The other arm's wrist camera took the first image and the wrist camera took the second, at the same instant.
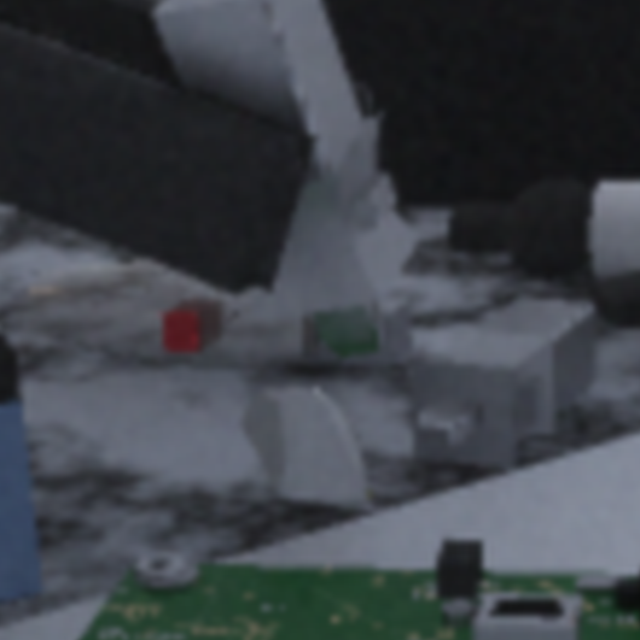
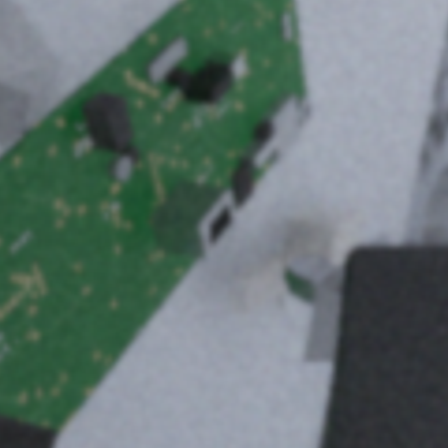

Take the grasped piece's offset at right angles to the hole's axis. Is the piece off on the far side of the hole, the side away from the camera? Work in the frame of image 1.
Yes
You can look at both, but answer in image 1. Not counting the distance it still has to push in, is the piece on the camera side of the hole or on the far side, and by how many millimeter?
On the far side, 16 mm.
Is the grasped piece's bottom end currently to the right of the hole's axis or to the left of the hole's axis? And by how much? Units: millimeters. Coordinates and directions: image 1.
left, 17 mm
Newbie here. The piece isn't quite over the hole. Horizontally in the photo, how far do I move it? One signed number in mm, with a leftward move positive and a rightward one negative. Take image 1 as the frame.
-17 mm
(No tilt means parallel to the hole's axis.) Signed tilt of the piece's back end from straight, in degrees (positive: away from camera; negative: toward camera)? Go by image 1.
-9°
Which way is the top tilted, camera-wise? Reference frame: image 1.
Toward the camera.
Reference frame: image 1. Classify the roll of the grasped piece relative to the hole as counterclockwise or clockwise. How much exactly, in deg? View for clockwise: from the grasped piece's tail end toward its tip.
Hard to tell from this view: probably between 29 degrees clockwise and 1 degree counterclockwise. A closer look or another angle would help.
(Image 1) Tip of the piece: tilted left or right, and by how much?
Right by 15°
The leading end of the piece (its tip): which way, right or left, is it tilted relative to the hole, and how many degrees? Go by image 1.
Right, 15°
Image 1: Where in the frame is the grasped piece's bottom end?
[361, 349]
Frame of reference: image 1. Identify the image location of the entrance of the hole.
[527, 607]
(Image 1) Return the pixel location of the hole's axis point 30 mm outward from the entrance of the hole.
[518, 341]
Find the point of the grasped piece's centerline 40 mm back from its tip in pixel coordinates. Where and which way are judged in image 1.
[241, 18]
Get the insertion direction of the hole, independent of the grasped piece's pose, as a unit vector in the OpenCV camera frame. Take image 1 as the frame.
[0.04, 0.95, 0.31]
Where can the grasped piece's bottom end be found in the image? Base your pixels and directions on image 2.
[293, 265]
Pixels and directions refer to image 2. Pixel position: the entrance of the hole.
[220, 224]
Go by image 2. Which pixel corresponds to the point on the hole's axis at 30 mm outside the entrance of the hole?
[381, 256]
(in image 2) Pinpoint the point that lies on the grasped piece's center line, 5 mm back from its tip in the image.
[320, 281]
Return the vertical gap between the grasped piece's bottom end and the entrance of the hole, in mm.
25 mm
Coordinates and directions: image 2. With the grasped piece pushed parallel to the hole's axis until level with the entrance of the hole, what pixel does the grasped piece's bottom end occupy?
[146, 235]
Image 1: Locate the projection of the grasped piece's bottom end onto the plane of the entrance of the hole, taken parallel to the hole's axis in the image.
[373, 556]
